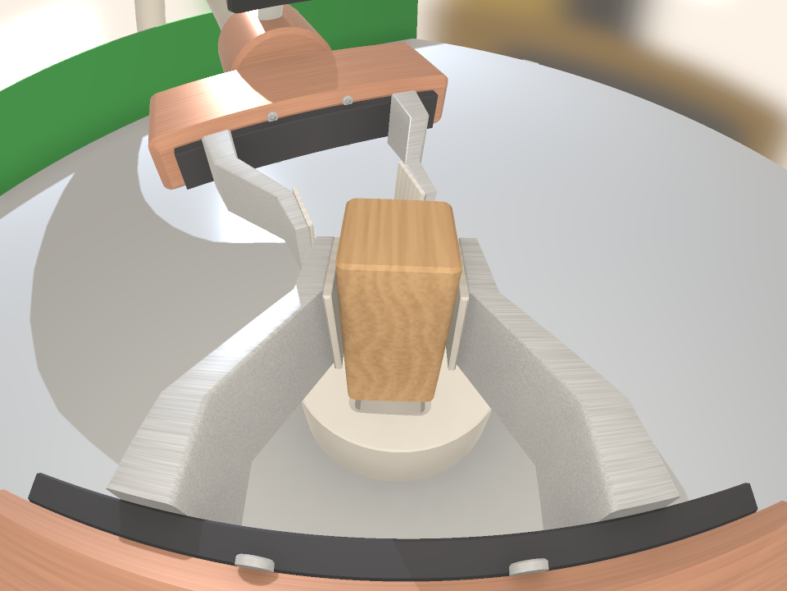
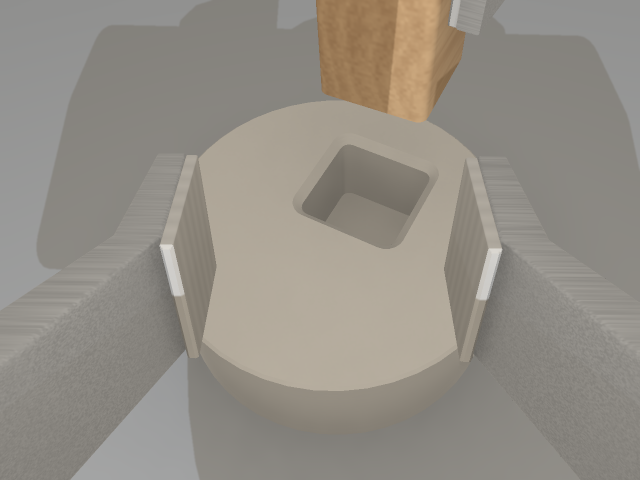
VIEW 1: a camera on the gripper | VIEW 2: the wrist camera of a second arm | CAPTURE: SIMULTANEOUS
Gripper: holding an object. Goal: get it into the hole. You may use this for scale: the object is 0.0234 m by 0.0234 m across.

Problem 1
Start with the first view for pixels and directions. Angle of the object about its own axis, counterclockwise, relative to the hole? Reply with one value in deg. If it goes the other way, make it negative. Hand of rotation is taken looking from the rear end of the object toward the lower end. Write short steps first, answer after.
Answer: Across its lower end, its midline runs from (353, 365) to (429, 367)
Matched to the hole, that would run from (353, 364) to (429, 368)
So it's rolled about 2° counterclockwise
Answer: 2
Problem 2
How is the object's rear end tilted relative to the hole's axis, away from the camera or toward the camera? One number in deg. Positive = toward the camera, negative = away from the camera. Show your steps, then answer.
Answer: If it were straight, the object would be seen about 35° from end-on
It's seen about 34° from end-on
Its rear end leans 35 - 34 = 1° toward the camera, so its lower end points away from the camera
Answer: 1
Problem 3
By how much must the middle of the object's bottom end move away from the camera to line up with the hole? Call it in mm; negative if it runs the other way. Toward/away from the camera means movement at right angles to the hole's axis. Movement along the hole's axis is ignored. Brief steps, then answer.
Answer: The first view: lower end at (391, 366), hole at (391, 379)
The second view: lower end at (392, 75), hole at (366, 187)
Let g be the gap along the axis, d the offset away from the first view's camera, and s the offset to the right in the first view
s ≈ -0.1 mm
In the first view it looks 3.7 mm out along the axis: 0.55 g + 0.84 d = 3.7
In the second view it looks 23.9 mm out along the axis: 0.62 g - 0.72 d + 0.32 s = 23.9
Solving: g = 24.8 mm, d = -11.9 mm
Answer: 11.9
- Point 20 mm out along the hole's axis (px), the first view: (392, 344)
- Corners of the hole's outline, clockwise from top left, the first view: (360, 350), (425, 353), (425, 410), (353, 407)
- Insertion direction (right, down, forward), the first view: [-0.01, 0.71, 0.70]
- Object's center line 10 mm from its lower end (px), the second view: (394, 36)
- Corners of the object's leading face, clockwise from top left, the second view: (366, 32), (459, 57), (421, 124), (323, 93)
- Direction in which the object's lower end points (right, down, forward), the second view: [0.05, 0.57, 0.82]
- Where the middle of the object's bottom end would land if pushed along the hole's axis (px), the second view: (387, 153)
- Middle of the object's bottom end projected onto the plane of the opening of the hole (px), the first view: (390, 408)
